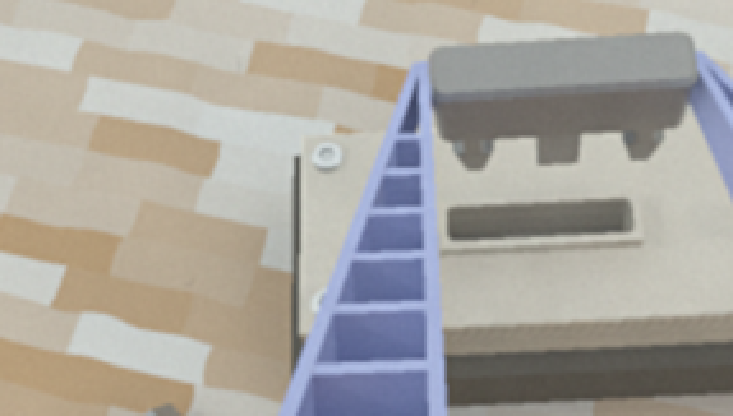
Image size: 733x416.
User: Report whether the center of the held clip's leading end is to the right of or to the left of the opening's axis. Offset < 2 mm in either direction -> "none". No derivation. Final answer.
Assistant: none
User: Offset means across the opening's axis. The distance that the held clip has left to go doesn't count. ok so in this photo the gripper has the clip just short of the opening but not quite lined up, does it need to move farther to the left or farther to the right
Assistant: farther to the left
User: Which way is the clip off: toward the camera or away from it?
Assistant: Away from the camera, 1.4 mm.
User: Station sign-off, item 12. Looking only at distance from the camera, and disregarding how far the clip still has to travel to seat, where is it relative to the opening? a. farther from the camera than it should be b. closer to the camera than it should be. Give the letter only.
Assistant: a
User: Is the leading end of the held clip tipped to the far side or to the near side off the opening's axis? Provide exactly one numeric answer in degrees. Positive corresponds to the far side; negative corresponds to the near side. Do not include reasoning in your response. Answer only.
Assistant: 3
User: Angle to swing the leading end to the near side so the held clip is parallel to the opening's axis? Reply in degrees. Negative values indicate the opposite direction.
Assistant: 3
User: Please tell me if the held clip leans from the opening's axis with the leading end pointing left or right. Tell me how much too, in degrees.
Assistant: 1° right
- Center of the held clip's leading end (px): [556, 149]
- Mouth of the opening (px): [540, 219]
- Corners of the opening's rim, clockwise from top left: [445, 206], [631, 197], [635, 232], [447, 242]
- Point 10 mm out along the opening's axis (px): [542, 202]
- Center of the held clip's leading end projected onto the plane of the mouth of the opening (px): [547, 213]
